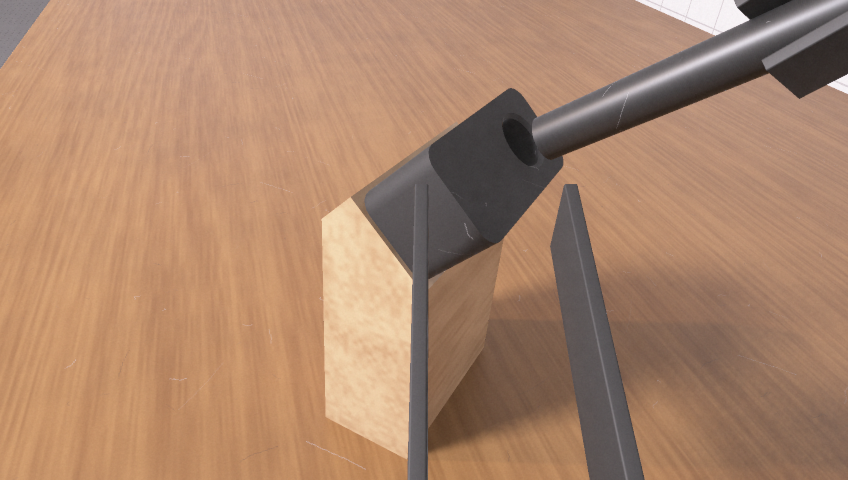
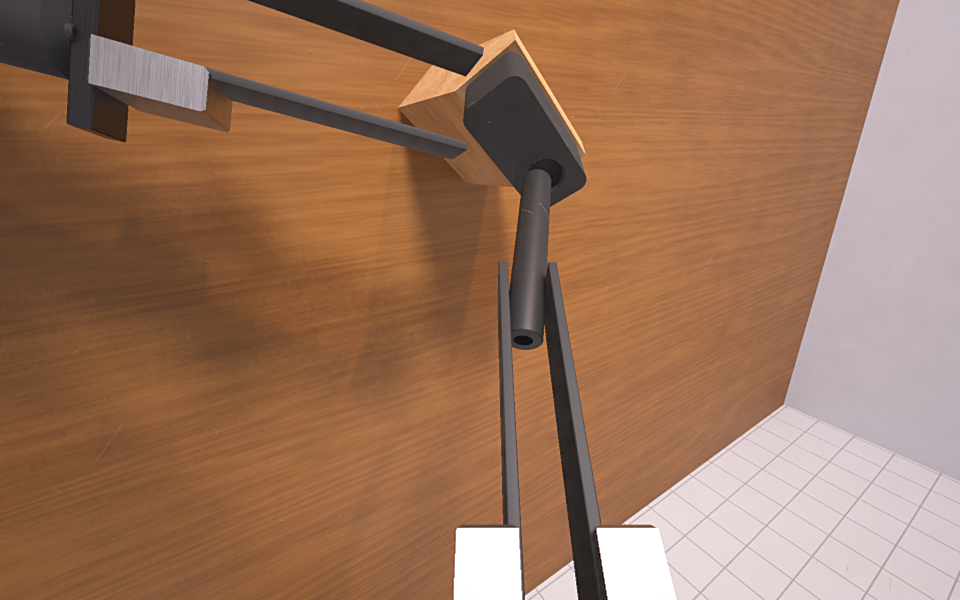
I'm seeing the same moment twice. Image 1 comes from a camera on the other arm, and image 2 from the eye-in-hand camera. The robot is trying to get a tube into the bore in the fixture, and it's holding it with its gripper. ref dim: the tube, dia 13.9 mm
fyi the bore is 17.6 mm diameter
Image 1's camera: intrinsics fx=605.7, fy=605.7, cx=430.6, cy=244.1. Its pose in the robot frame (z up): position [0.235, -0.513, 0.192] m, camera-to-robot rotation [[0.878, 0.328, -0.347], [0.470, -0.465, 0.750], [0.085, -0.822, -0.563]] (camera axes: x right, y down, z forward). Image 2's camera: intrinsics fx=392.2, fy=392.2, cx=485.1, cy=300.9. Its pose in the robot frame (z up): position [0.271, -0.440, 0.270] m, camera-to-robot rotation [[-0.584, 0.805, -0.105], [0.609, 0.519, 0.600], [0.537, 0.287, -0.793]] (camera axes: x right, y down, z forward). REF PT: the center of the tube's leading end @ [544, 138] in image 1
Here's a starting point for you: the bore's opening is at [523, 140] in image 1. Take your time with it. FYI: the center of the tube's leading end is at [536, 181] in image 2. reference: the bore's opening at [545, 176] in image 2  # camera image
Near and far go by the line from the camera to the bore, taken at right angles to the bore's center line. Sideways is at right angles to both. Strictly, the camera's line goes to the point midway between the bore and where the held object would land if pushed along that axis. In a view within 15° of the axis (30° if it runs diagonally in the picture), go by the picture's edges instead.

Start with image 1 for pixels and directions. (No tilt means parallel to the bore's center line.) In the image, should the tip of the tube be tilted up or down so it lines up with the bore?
down
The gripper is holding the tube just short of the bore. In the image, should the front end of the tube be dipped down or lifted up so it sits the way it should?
down
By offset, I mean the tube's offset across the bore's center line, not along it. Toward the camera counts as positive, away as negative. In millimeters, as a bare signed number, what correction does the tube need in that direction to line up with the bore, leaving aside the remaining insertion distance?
-5
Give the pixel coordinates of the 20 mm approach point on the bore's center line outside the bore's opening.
[573, 107]
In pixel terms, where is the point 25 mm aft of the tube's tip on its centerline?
[619, 106]
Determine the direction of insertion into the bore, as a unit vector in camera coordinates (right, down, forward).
[-0.66, 0.38, 0.65]
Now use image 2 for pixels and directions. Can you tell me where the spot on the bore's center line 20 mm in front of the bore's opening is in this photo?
[549, 199]
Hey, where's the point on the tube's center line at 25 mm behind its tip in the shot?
[533, 216]
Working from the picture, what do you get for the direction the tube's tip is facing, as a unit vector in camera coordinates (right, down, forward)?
[0.13, -0.80, 0.59]
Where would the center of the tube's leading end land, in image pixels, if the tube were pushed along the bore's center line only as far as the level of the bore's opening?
[535, 171]
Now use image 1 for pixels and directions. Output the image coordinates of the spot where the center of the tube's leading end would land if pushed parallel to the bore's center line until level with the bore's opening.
[522, 152]
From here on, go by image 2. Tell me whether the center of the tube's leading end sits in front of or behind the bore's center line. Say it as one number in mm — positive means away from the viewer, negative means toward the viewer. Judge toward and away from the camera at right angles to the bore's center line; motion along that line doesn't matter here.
-4
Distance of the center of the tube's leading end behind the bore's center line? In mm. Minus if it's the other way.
-4
